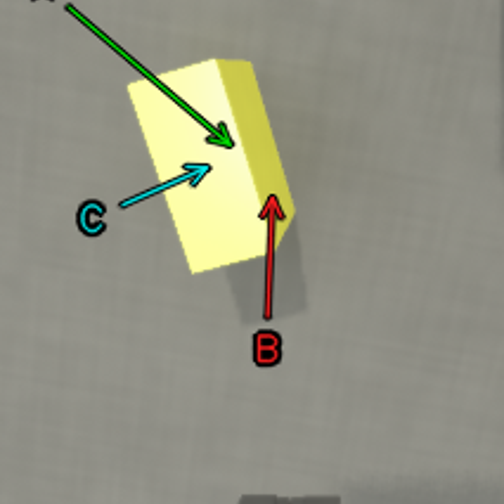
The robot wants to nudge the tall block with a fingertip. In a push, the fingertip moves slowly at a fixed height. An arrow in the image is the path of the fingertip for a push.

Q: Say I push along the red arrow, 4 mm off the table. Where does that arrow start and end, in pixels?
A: From [267, 316] to [272, 197]

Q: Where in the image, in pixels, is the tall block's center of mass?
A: [224, 158]

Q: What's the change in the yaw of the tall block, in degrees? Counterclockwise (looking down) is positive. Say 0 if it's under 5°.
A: 8
